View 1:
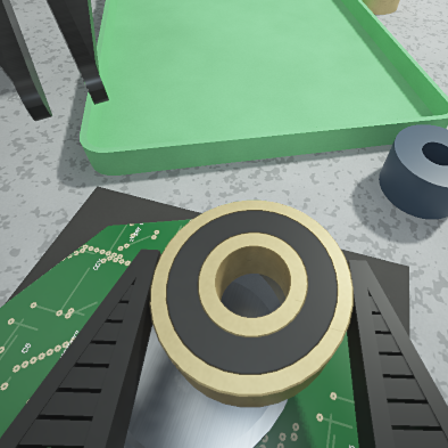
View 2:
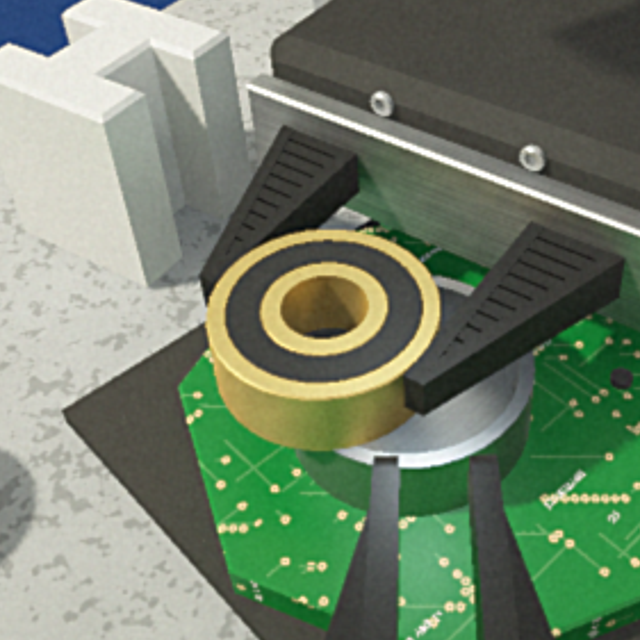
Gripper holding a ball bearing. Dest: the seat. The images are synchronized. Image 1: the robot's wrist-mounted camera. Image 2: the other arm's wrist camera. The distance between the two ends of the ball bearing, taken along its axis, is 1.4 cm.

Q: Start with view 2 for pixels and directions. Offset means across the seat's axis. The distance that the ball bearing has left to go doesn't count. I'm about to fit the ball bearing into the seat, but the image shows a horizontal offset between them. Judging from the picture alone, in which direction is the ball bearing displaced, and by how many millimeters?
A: Left, 14.4 mm.
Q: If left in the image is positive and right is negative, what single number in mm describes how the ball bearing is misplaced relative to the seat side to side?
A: +14.4 mm
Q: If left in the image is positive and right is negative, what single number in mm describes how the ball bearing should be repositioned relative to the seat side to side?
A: -14.4 mm
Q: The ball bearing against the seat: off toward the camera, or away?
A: away
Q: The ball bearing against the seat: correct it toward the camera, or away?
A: toward the camera
